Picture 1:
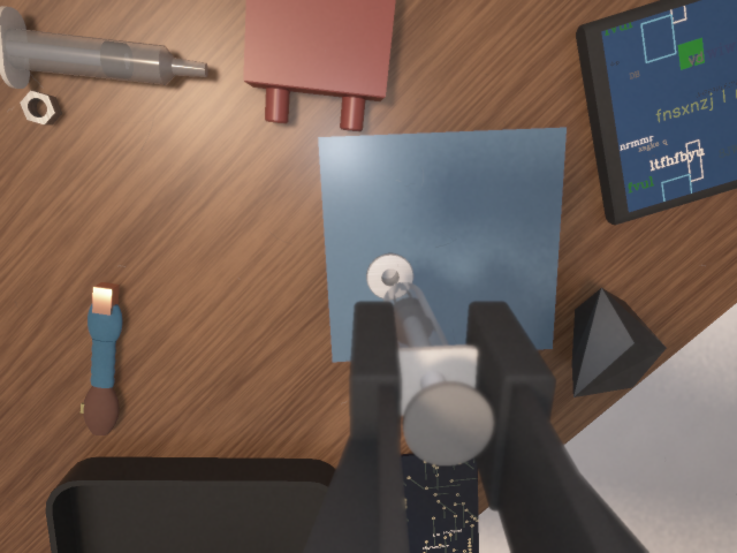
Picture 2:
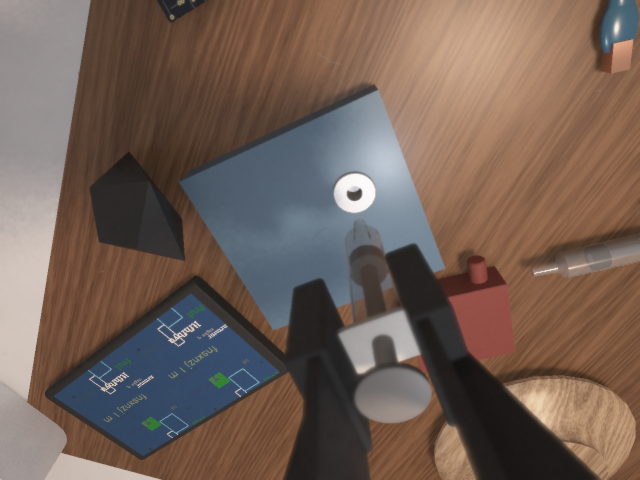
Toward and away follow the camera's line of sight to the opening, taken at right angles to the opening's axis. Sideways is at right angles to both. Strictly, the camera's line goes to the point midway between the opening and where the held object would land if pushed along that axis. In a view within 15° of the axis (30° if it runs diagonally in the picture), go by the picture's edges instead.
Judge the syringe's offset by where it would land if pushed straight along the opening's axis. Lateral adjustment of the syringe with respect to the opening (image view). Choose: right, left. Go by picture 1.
Left
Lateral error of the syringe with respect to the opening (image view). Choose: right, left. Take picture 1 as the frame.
Right
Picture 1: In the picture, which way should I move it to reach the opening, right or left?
left
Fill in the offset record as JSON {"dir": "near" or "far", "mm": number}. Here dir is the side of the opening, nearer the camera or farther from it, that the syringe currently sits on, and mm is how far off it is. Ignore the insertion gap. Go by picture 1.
{"dir": "near", "mm": 2.1}
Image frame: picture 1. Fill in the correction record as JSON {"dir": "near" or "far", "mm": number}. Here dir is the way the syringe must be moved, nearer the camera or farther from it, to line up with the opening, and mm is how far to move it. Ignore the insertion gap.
{"dir": "far", "mm": 2.1}
